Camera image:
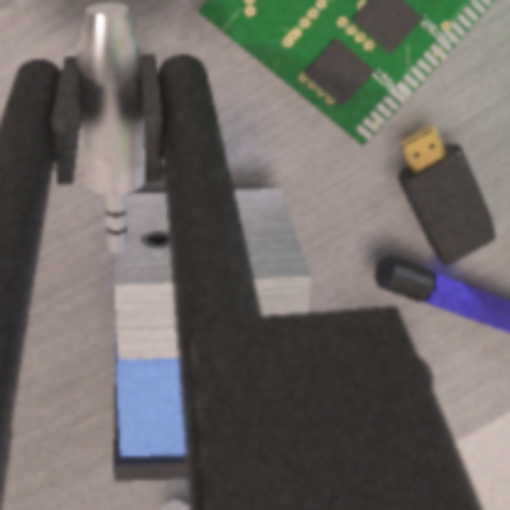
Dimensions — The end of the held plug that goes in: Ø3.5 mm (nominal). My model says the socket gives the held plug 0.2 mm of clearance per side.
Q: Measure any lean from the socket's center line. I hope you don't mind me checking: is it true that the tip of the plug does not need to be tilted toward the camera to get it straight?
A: No

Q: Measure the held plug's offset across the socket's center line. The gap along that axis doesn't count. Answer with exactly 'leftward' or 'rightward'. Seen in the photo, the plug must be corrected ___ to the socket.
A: rightward

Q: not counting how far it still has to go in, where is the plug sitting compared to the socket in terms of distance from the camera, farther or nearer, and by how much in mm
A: nearer, 3.5 mm

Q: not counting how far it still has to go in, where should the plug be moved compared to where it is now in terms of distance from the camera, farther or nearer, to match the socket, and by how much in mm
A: farther, 3.5 mm

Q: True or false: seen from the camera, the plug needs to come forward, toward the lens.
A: False
